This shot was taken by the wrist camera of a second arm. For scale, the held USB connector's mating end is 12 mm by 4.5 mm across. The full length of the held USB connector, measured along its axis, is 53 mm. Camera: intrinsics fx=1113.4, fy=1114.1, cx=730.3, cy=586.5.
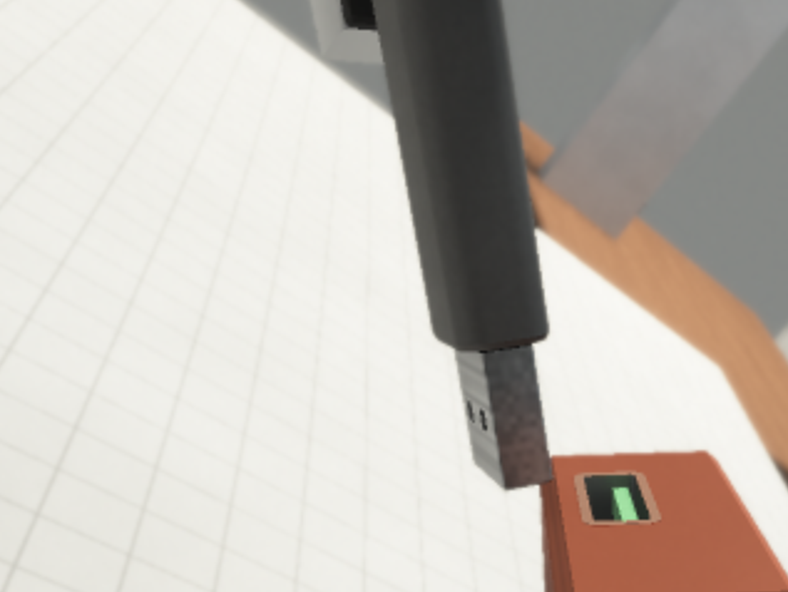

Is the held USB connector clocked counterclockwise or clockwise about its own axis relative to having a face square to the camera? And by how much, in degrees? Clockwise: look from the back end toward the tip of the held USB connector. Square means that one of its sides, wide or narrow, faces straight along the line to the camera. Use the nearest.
counterclockwise, 12 deg

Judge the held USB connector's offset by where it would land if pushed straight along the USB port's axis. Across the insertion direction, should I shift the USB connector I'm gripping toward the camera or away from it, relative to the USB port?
I should shift it toward the camera.

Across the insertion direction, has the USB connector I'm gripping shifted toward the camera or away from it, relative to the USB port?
It has shifted away from the camera.

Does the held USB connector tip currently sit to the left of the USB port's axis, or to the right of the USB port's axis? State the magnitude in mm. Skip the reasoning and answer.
left, 9 mm

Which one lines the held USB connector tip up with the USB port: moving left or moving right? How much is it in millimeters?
right, 9 mm

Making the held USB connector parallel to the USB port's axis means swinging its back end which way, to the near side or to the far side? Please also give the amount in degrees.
near side, 4 deg

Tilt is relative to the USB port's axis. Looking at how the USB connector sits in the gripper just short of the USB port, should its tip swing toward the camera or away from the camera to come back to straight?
Its tip should swing 4° away from the camera.

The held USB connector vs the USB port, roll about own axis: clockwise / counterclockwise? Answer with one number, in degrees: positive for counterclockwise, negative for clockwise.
+14

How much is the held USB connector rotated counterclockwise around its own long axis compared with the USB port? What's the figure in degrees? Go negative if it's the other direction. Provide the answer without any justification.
+14

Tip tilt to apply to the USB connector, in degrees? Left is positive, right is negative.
+6°

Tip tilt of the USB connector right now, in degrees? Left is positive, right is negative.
-6°
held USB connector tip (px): [512, 473]
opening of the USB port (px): [615, 497]
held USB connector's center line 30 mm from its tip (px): [453, 114]
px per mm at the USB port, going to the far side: 3.8
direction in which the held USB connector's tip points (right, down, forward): [0.09, 0.93, 0.35]

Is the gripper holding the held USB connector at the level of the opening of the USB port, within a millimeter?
yes
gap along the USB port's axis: 1 mm
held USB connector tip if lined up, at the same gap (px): [615, 488]
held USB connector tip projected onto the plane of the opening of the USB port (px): [512, 482]
